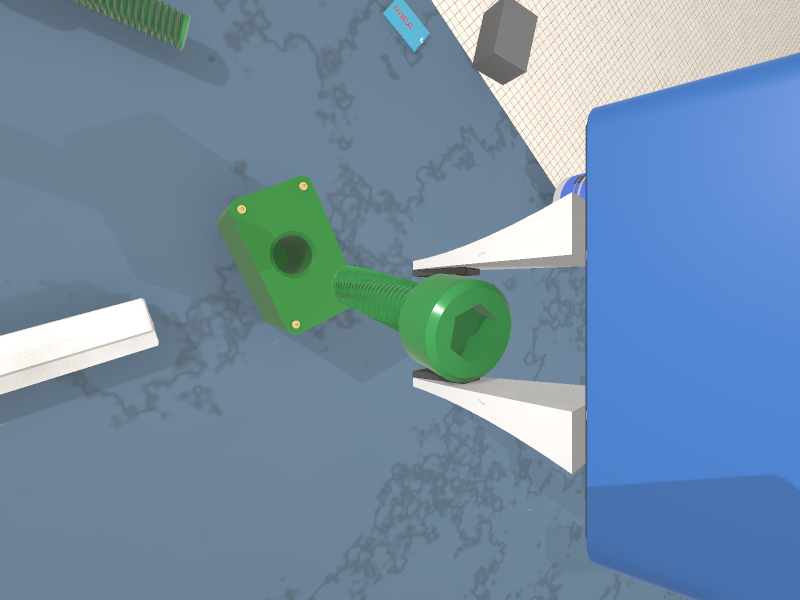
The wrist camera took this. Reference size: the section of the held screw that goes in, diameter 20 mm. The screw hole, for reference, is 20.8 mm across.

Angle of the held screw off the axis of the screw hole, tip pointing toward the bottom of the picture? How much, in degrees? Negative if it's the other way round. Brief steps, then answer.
Tip at [350, 284]
50 mm back along its center line: [398, 303]
If it were straight, that would be at [398, 286]
The difference has a component of 17.5 px toward the bottom of the picture
At about 2.61 px/mm, that's 17.5 / 2.61 = 6.7 mm
Its rear end leans asin(6.7 / 50) = 8° that way, so its tip points toward the top of the picture
=> -8
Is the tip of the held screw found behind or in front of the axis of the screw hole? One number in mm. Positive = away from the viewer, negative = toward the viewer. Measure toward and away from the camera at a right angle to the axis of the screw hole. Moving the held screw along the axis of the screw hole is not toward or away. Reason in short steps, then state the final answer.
Tip at [350, 284], screw hole at [293, 254]
Gap along the axis ≈ 31.5 mm
Pushed straight in, it lands at [329, 283]
Its miss has a component of 33.1 px away from the viewer
Scale that way ≈ 1.82 px/mm
Offset = 33.1 / 1.82 = 18.2 mm
=> 18.2
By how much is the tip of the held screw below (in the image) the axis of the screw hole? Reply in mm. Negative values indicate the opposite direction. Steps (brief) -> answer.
Tip at [350, 284], screw hole at [293, 254]
Gap along the axis ≈ 31.5 mm
Pushed straight in, it lands at [329, 283]
Its miss has a component of 31.6 px toward the bottom of the picture
Scale that way ≈ 1.88 px/mm
Offset = 31.6 / 1.88 = 16.8 mm
=> 16.8
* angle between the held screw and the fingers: 24°
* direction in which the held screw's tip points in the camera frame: [-0.45, -0.18, 0.87]
